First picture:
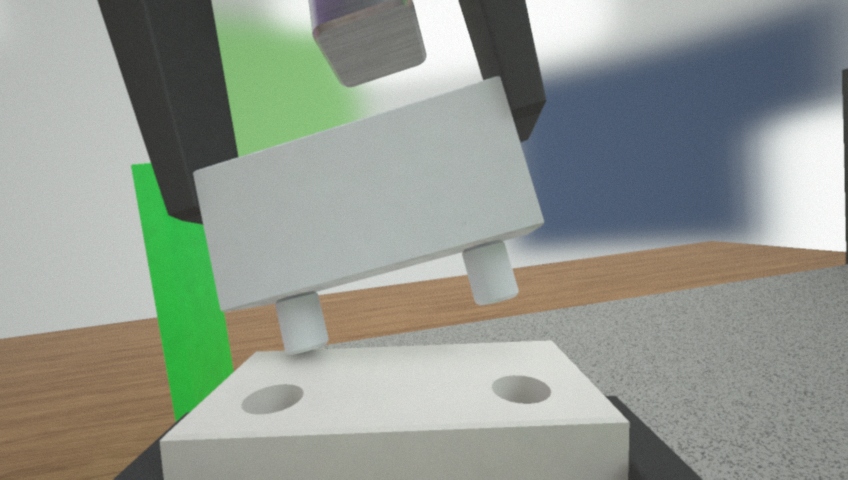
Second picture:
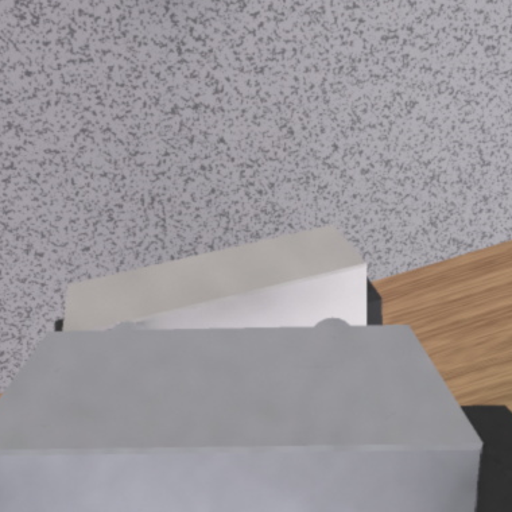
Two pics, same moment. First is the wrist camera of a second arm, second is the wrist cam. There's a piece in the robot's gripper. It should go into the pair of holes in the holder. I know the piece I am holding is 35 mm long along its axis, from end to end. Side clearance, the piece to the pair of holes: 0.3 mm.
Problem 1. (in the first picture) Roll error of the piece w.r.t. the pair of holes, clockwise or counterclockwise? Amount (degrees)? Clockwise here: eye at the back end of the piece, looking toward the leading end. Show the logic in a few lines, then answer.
Across its leading end, its midline runs from [289, 354] to [518, 294]
Matched to the pair of holes, that would run from [284, 356] to [516, 294]
So it's rolled about 6° clockwise
Answer: 6° clockwise
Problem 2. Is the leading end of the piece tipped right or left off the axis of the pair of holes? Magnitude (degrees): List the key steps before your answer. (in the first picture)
Leading end at [400, 325]
30 mm back along its center line: [359, 164]
If it were straight, that would be at [393, 150]
The difference has a component of 35.6 px left
At about 5.74 px/mm, that's 35.6 / 5.74 = 6.2 mm
Its back end leans asin(6.2 / 30) = 12° that way, so its leading end points right
Answer: 12° right
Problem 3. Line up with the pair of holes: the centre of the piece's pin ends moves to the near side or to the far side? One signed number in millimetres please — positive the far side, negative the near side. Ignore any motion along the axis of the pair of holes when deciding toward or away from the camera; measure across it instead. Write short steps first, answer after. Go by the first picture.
The first picture: leading end at [400, 325], pair of holes at [397, 393]
The second picture: leading end at [230, 337], pair of holes at [232, 373]
Let g be the gap along the axis, d the offset away from the first picture's camera, and s the offset to the right in the first picture
s ≈ 0.9 mm
In the first picture it looks 11.0 mm out along the axis: 0.89 g + 0.46 d = 11.0
In the second picture it looks -5.6 mm out along the axis: 0.72 g - 0.7 d + 0.03 s = -5.6
Solving: g = 5.4 mm, d = 13.5 mm
Answer: -13.5
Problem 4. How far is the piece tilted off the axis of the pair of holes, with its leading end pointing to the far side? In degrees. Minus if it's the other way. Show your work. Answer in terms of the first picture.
If it were straight, the piece would be seen about 72° from end-on
It's seen about 85° from end-on
Its back end leans 85 - 72 = 13° to the far side, so its leading end points to the near side
Answer: -13
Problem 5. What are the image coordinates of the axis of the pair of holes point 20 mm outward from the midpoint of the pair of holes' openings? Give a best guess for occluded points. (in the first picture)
[391, 252]
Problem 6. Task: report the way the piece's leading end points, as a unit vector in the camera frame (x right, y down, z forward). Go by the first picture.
[0.26, 0.96, -0.11]
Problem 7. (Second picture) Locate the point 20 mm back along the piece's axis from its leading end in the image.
[226, 416]
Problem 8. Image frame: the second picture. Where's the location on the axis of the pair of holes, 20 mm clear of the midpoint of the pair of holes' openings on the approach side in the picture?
[260, 465]
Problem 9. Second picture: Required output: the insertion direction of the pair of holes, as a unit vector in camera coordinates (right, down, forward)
[-0.23, -0.40, 0.89]
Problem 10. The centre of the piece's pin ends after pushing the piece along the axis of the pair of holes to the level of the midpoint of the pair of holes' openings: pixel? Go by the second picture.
[223, 318]
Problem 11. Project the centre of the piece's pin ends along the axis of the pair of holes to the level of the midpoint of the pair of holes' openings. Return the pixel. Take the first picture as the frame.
[401, 354]
